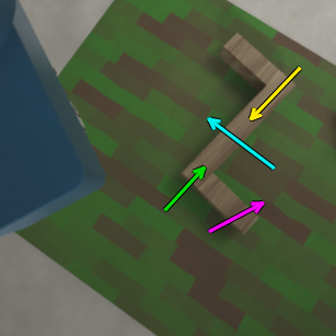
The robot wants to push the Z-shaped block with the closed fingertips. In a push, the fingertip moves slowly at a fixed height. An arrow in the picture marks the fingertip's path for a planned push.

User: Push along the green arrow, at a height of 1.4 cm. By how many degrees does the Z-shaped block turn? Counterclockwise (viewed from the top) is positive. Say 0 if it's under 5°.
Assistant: 0
